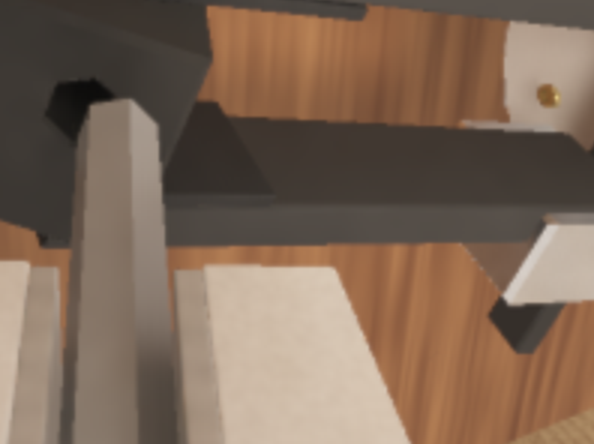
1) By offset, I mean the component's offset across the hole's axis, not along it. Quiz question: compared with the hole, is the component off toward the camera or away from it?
Toward it
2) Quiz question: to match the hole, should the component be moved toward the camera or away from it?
Away from it
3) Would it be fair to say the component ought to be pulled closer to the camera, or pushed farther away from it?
pushed
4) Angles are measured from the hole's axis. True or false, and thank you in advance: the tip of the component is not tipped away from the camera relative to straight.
False
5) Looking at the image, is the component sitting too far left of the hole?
No
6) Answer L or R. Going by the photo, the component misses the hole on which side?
R
